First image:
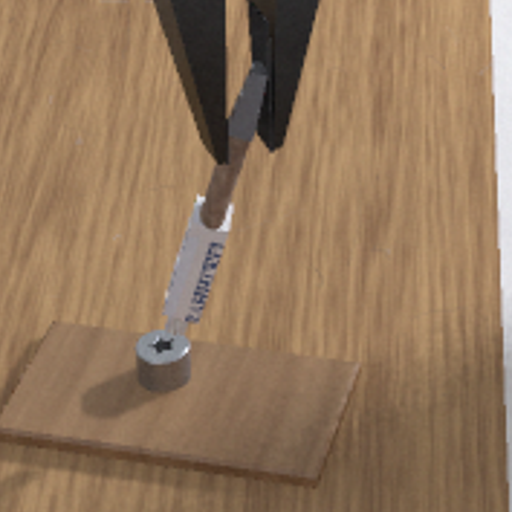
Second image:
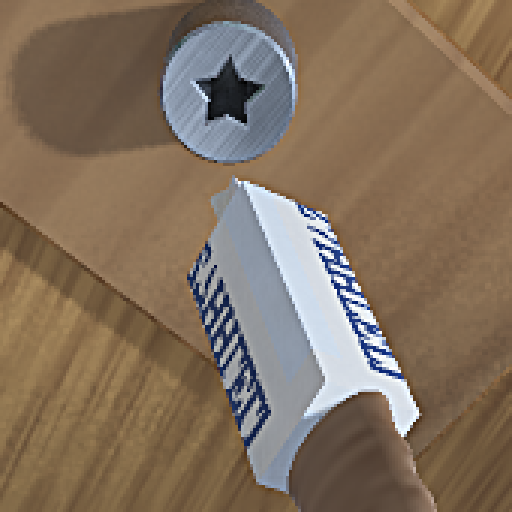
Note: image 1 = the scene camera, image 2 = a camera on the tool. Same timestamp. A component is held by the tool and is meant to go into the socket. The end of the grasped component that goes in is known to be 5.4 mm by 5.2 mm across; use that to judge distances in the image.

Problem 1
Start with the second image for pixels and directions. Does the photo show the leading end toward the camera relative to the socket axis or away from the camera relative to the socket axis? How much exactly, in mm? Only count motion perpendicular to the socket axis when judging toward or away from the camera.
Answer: Away, 7 mm

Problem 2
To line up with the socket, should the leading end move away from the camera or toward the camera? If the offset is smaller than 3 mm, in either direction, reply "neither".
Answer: Toward

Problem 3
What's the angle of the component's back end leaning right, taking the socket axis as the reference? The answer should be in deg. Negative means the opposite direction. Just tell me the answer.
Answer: 15

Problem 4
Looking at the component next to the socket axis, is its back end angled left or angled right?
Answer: Right

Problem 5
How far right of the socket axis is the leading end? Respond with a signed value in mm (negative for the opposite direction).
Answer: 2

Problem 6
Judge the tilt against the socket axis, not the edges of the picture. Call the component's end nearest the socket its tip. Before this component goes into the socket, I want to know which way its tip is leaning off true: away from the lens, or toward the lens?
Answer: Toward the lens

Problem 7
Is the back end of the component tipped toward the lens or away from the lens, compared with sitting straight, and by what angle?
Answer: Away from the lens, 9°

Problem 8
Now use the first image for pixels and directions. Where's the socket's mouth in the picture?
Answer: (162, 345)

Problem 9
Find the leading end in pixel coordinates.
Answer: (174, 330)

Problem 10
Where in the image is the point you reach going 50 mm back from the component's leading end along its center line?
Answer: (224, 180)

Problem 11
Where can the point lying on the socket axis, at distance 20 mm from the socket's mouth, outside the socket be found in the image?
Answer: (157, 282)

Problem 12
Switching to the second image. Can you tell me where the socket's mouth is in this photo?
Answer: (227, 96)

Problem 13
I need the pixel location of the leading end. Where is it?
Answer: (235, 197)

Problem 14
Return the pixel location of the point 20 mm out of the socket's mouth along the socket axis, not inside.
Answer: (219, 166)

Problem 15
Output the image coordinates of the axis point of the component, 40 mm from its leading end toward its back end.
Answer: (340, 454)

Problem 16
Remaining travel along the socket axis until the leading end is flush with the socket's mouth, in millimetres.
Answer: 9 mm

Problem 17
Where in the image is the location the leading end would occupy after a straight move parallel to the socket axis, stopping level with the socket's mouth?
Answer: (238, 164)

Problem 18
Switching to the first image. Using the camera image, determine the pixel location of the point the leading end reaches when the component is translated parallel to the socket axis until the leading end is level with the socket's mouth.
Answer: (176, 359)
